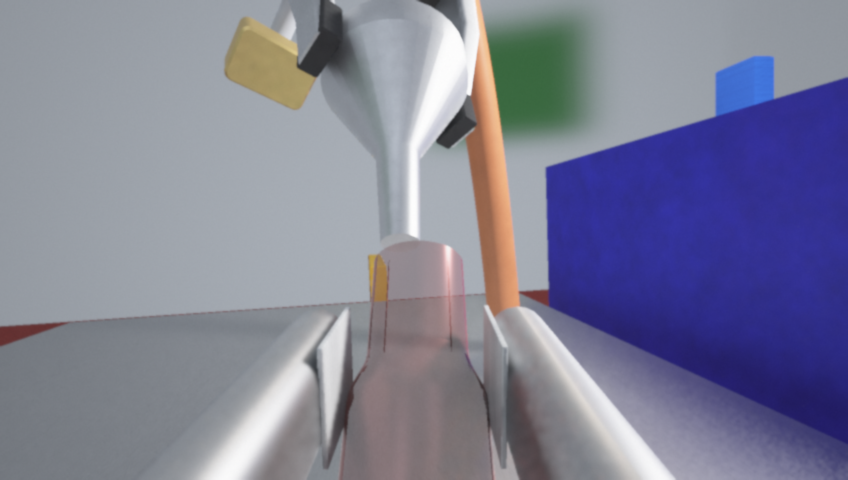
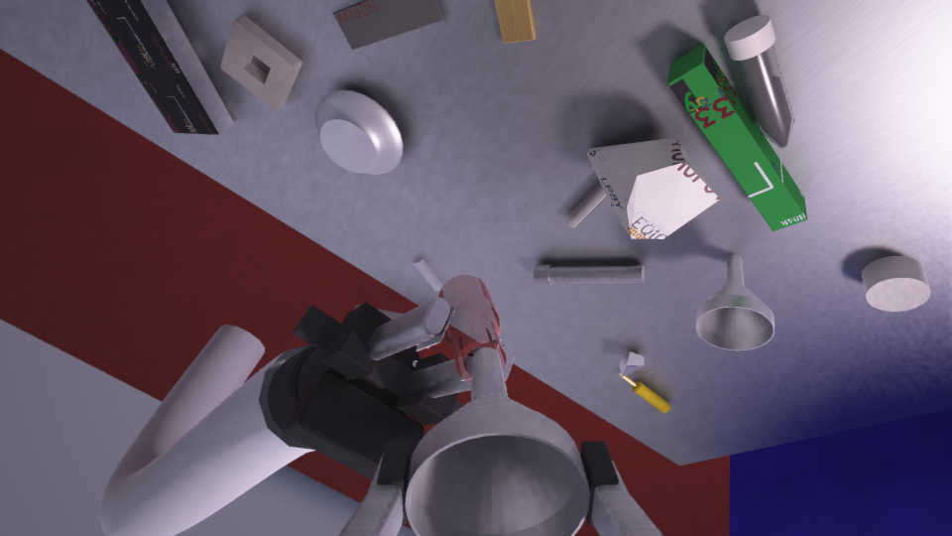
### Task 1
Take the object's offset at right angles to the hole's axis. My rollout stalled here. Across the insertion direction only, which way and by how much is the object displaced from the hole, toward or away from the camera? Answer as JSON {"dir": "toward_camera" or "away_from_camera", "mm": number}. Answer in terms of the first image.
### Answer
{"dir": "away_from_camera", "mm": 6.6}

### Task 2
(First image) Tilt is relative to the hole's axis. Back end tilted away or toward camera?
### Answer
toward

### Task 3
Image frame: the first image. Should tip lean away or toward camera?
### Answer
toward

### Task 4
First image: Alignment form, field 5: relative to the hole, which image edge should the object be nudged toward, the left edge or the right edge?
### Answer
Right edge

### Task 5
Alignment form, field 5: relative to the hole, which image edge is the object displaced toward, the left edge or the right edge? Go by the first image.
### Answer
Left edge

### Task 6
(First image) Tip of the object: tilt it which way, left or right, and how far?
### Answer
3° to the left

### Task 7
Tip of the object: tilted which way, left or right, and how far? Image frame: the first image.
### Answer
3° to the right
